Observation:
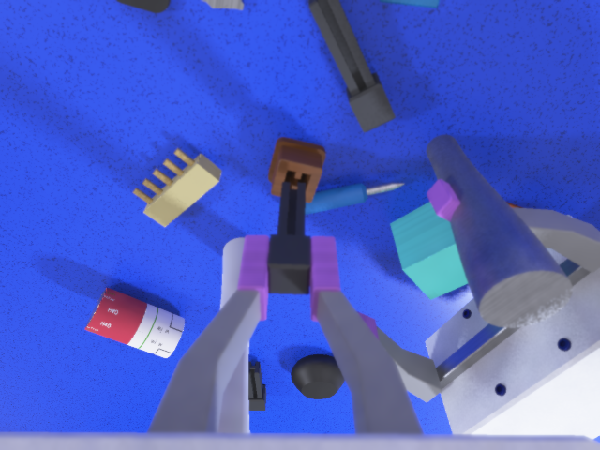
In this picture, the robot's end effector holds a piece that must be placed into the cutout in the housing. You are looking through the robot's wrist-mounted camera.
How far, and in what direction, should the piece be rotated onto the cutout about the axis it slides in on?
13 degrees clockwise
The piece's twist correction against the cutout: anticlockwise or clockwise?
The twist correction is clockwise.
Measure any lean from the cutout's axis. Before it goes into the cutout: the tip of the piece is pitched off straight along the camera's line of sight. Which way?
Away from the lens
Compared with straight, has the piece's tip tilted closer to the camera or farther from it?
Farther from the camera.
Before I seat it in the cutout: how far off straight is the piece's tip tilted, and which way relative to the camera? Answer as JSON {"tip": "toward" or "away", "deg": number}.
{"tip": "away", "deg": 2}
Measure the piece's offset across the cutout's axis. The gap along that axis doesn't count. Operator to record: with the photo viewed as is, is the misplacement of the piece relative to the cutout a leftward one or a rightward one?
Leftward
